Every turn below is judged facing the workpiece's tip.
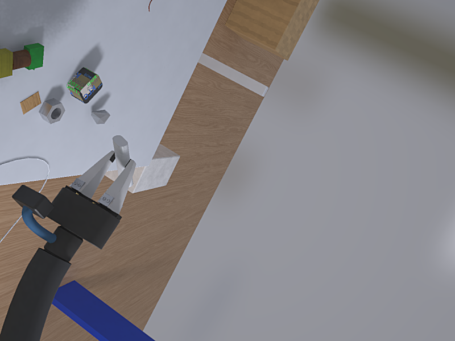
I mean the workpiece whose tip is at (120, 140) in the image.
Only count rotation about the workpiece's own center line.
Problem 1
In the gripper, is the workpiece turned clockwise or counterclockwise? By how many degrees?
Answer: Clockwise, 18 degrees

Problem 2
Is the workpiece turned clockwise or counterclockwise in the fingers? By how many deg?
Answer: Clockwise, 18 degrees
